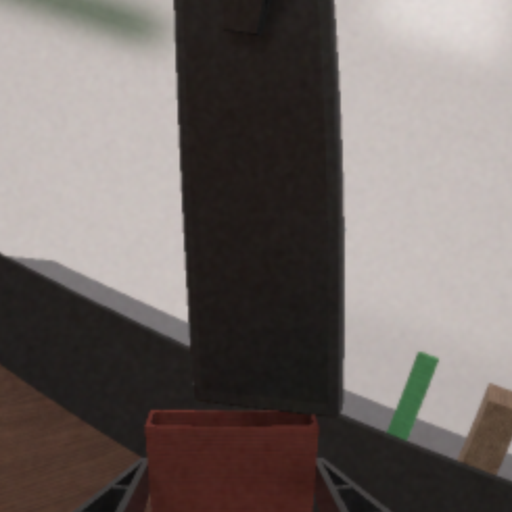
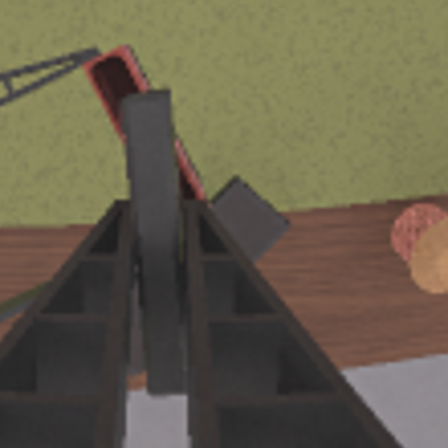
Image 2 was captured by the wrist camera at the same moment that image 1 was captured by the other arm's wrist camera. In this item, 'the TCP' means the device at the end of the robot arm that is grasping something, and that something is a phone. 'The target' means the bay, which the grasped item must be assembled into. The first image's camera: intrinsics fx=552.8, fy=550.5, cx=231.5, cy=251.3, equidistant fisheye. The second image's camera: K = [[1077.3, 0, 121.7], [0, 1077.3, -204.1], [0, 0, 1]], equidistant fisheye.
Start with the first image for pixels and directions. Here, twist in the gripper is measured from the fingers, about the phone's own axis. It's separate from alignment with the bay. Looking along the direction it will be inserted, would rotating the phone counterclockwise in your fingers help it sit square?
No
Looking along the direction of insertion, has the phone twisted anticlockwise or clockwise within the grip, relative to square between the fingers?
anticlockwise
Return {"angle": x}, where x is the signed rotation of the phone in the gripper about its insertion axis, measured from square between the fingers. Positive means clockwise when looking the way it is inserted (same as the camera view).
{"angle": -5.7}
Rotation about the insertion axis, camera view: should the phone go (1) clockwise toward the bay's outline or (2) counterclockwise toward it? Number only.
2
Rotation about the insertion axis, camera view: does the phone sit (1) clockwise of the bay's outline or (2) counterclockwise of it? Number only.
1
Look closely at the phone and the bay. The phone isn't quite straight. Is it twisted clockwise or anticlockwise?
clockwise
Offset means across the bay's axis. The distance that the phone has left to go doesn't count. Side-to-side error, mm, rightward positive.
11.0 mm
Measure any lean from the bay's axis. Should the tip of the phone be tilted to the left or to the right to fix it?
The tip should be tilted to the left.
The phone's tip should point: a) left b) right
a
